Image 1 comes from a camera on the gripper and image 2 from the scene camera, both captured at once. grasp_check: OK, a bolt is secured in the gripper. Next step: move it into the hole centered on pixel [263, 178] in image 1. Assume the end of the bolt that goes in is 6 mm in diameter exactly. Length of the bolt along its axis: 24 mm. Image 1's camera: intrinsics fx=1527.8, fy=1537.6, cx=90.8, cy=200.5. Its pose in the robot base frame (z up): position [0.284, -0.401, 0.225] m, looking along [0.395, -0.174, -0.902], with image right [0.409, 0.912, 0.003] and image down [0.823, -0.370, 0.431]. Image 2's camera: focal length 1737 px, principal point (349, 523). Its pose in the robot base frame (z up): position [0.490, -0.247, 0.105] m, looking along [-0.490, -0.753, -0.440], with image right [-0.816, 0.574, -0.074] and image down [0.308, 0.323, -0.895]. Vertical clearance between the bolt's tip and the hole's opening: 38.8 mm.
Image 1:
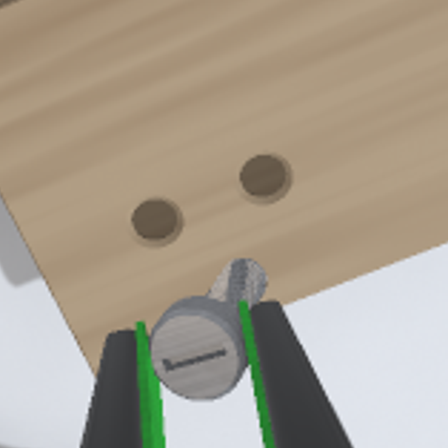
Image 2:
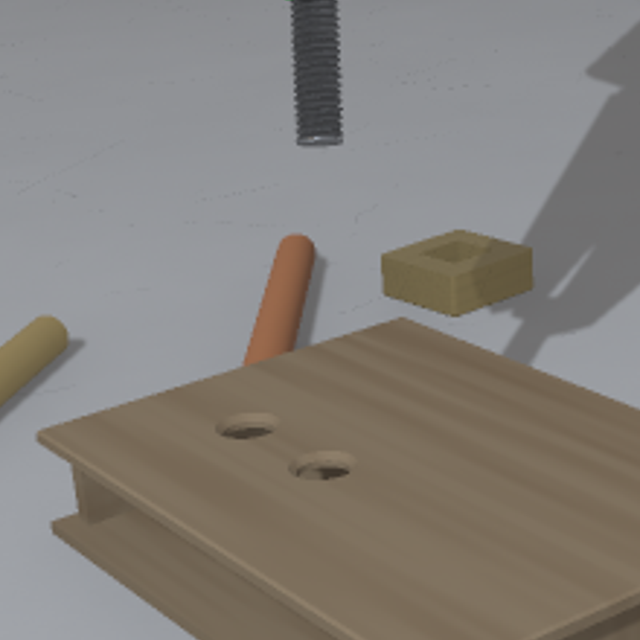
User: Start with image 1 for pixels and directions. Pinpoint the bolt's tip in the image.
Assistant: (245, 278)

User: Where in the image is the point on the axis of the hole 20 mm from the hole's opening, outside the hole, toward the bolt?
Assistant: (278, 239)

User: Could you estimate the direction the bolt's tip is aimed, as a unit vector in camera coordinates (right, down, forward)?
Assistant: [0.33, -0.32, 0.89]

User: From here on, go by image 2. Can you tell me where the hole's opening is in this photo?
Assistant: (323, 465)

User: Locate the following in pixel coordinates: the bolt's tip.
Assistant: (320, 144)

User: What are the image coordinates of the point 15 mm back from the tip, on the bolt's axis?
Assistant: (314, 15)

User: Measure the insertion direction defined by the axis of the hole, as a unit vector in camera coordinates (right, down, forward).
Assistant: [0.07, 0.89, 0.44]

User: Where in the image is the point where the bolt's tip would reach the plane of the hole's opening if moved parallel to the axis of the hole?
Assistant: (344, 440)

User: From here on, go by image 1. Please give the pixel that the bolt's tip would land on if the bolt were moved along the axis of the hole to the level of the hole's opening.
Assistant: (221, 154)

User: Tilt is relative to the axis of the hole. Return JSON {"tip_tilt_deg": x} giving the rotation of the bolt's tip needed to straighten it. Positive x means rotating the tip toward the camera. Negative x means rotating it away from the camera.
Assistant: {"tip_tilt_deg": 10.4}

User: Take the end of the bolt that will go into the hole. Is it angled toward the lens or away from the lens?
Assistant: Away from the lens

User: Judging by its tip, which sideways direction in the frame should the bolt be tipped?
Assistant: Left

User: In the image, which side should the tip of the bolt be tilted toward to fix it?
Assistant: Left

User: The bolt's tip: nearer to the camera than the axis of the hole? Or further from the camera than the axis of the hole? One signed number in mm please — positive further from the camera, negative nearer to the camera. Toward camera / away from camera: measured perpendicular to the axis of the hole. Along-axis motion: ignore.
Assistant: -5.4

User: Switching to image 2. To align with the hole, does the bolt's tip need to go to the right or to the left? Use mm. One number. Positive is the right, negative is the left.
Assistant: -3.0

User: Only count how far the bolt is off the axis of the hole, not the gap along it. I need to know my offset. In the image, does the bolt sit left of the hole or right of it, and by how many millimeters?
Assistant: Right of it, 3.0 mm

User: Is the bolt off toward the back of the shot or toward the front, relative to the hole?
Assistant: Toward the back

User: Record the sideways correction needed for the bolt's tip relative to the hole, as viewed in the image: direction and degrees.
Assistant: Right, 2.5°

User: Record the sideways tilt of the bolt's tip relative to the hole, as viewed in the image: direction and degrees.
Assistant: Left, 2.5°
